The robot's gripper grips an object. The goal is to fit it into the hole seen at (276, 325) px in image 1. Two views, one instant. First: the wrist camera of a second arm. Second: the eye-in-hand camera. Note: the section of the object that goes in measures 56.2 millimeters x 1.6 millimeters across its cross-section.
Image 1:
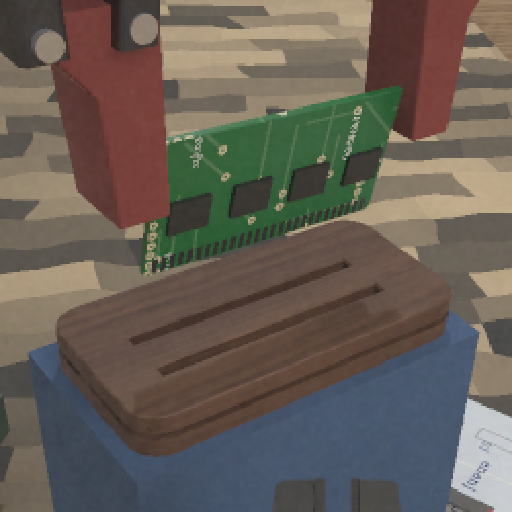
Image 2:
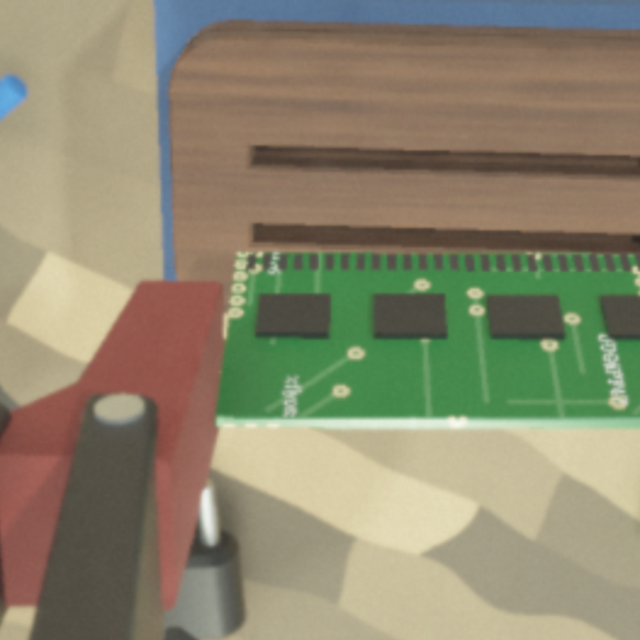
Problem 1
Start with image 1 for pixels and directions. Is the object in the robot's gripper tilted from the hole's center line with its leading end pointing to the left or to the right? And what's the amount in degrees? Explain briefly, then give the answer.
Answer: Leading end at (261, 238)
30 mm back along its center line: (287, 117)
If it were straight, that would be at (263, 102)
The difference has a component of 23.9 px to the right
At about 5.33 px/mm, that's 23.9 / 5.33 = 4.5 mm
Its rear end leans asin(4.5 / 30) = 9° that way, so its leading end points to the left
So: Left, 9°

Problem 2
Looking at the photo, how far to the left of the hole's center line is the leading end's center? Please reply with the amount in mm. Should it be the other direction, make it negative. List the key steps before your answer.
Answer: Leading end at (261, 238), hole at (276, 325)
Gap along the axis ≈ 18.9 mm
Pushed straight in, it lands at (260, 312)
Its miss has a component of 16.4 px to the left
Scale that way ≈ 4.58 px/mm
Offset = 16.4 / 4.58 = 3.6 mm
So: 3.6

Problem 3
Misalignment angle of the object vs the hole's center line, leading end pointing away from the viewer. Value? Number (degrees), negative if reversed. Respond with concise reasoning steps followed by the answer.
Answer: If it were straight, the object would be seen about 59° from end-on
It's seen about 50° from end-on
Its rear end leans 59 - 50 = 9° toward the viewer, so its leading end points away from the viewer
So: 9

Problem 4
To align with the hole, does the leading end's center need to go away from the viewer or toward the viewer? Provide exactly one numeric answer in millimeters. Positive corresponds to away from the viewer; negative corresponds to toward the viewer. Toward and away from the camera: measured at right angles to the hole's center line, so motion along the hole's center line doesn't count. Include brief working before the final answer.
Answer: Image 1: leading end at (261, 238), hole at (276, 325)
Image 2: leading end at (453, 257), hole at (450, 239)
Let g be the gap along the axis, d the offset away from image 1's camera, and s the offset to the right in image 1
s ≈ -3.6 mm
In image 1 it looks 18.0 mm out along the axis: 0.81 g + 0.59 d + 0.01 s = 18.0
In image 2 it looks 2.3 mm out along the axis: 0.4 g - 0.69 d + 0.6 s = 2.3
Solving: g = 19.0 mm, d = 4.5 mm
So: -4.5
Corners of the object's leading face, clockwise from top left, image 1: (143, 271), (360, 205), (364, 210), (147, 276)
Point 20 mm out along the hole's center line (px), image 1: (278, 246)
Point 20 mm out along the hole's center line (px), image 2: (454, 300)
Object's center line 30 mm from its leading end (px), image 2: (467, 417)
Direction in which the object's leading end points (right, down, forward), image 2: [0.00, -0.53, 0.85]
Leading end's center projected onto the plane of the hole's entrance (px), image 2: (449, 202)
